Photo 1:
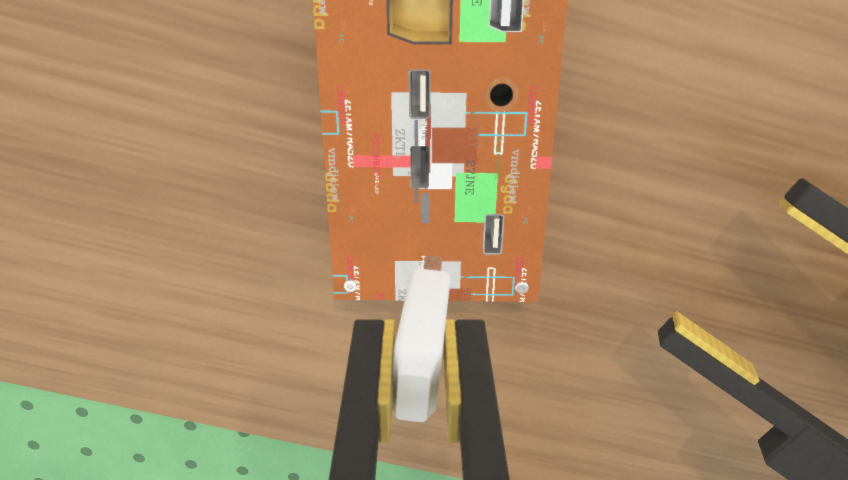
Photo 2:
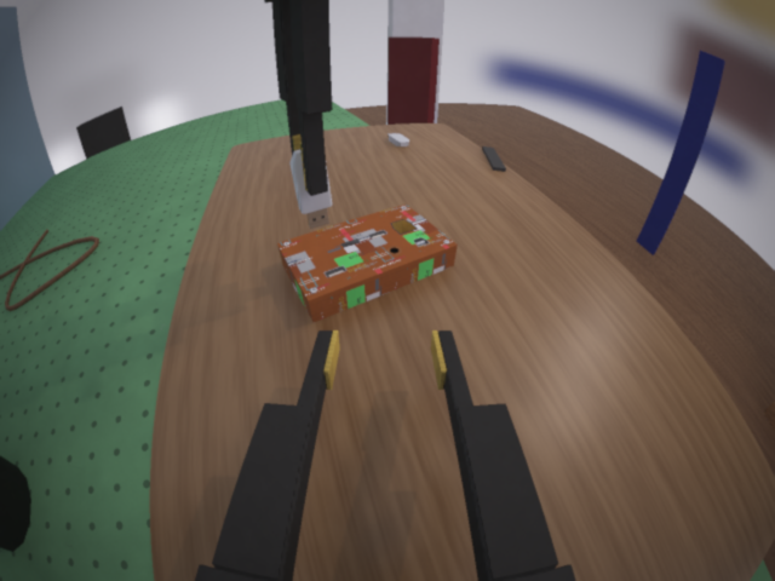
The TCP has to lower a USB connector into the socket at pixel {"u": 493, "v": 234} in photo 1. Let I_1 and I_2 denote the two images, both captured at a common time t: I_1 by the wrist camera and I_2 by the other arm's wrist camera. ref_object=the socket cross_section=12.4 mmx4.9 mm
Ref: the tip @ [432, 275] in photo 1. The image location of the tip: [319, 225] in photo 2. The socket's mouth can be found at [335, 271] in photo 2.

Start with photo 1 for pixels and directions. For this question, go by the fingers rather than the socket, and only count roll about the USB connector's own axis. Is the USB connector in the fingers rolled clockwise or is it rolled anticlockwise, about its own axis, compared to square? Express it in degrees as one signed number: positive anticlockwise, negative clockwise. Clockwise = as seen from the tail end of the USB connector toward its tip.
-4

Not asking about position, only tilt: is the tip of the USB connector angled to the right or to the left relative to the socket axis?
Right

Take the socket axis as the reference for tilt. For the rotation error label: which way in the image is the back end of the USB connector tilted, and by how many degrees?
Left, 5°

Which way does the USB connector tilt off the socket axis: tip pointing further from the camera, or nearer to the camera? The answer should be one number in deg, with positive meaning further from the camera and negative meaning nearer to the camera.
-1
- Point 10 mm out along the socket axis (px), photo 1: [496, 250]
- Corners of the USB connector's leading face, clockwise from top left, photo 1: [425, 254], [442, 256], [438, 294], [422, 293]
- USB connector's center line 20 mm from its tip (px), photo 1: [425, 319]
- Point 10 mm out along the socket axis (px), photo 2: [333, 258]
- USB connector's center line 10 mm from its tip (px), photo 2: [316, 210]
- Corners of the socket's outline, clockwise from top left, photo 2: [324, 272], [343, 265], [346, 270], [327, 277]
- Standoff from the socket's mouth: 23.5 mm
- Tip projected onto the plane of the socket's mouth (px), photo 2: [323, 256]
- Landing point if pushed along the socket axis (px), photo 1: [432, 235]

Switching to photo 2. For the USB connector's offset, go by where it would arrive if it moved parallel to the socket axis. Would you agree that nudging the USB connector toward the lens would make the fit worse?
No

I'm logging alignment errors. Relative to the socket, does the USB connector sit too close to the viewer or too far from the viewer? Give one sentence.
It sits too far from the viewer.
